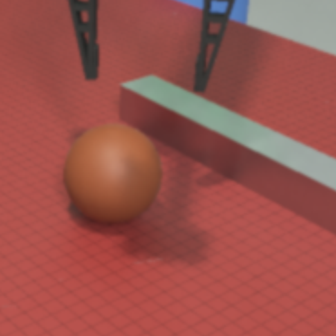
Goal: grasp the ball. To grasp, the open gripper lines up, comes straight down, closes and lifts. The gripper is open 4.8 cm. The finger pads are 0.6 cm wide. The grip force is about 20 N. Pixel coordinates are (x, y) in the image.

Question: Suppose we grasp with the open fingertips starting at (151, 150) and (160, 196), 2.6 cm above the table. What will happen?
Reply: It slips out as the fingers close.
